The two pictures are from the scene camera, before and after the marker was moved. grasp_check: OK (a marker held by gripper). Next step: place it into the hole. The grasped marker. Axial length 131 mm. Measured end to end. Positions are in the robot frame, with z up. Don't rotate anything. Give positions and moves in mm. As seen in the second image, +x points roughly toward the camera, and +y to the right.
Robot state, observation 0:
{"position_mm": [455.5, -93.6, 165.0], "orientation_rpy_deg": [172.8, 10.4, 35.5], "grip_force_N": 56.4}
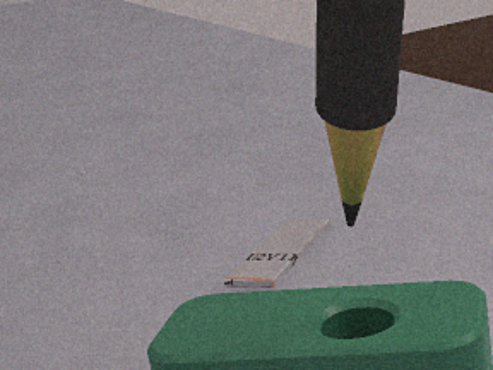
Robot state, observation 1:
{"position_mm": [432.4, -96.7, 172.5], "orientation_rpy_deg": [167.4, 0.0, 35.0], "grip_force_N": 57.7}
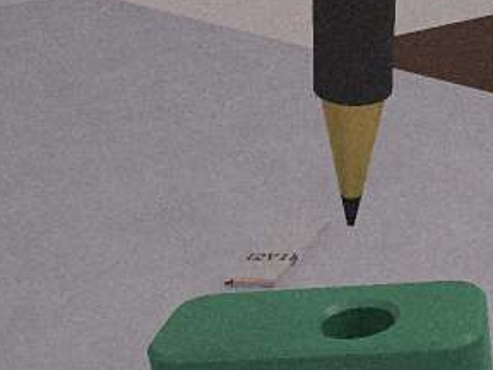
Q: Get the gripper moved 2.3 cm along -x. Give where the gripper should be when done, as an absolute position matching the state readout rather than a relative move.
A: [409.4, -96.7, 172.5]
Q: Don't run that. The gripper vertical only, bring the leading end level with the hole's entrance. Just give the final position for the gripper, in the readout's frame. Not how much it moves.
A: [432.4, -96.7, 146.1]
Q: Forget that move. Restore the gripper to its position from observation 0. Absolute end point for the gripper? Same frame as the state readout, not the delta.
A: [455.5, -93.6, 165.0]
